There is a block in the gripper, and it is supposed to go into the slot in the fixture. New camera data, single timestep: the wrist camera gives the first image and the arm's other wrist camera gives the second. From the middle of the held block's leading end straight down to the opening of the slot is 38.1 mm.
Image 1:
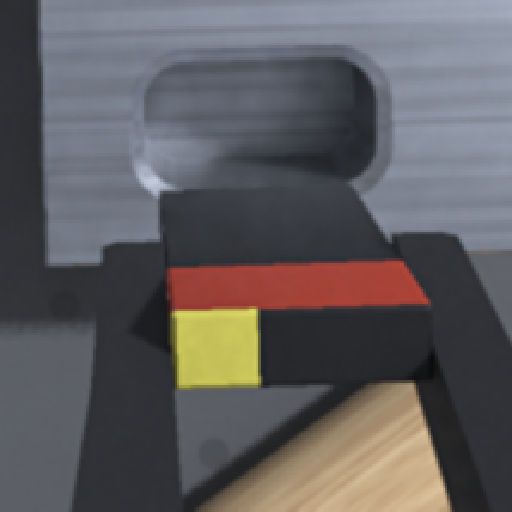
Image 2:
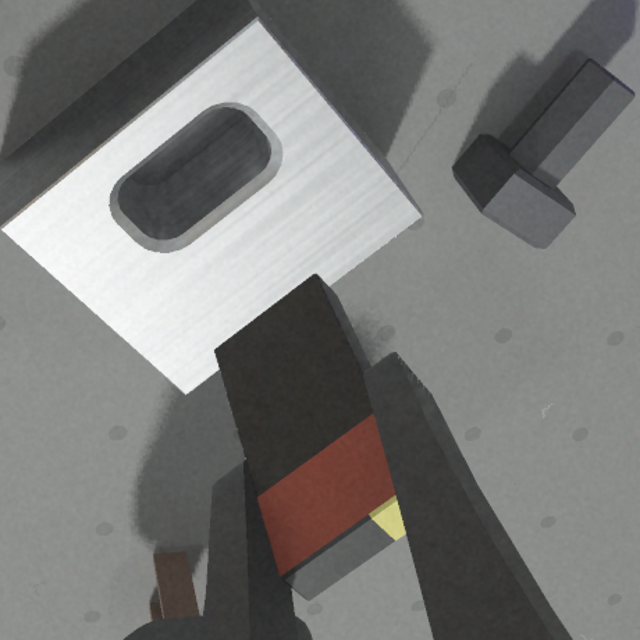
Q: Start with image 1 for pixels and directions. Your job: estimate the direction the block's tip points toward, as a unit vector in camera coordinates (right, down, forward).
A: [-0.01, -0.05, 1.00]

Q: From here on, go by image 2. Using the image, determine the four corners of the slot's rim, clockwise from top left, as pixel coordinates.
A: (105, 200), (231, 99), (285, 159), (162, 255)

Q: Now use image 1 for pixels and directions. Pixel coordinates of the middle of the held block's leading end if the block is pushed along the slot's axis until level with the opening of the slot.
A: (225, 129)

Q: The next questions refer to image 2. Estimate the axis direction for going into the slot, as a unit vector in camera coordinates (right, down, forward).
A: [-0.18, -0.48, 0.86]

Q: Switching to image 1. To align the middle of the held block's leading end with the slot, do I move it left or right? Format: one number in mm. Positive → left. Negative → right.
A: -3.4

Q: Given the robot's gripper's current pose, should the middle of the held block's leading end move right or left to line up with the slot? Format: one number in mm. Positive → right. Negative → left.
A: 3.4

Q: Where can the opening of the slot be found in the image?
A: (261, 126)

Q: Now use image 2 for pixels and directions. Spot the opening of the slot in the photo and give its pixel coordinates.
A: (196, 179)

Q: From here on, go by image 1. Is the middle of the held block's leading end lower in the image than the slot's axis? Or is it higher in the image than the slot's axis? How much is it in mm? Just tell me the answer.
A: 0.3 mm lower

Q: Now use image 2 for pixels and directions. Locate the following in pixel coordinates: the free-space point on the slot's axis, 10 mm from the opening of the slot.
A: (208, 215)

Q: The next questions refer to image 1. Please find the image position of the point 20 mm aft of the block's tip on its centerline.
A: (281, 285)

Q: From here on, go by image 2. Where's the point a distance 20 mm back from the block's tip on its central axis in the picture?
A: (321, 442)

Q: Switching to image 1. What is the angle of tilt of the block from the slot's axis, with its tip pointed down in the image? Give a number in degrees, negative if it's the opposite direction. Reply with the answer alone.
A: 0

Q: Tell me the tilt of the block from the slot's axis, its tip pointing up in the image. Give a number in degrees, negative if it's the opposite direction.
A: 0

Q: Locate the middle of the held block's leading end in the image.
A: (256, 215)

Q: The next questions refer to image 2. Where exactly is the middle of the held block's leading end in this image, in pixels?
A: (274, 321)

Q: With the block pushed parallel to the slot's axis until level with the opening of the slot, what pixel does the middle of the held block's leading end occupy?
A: (214, 163)
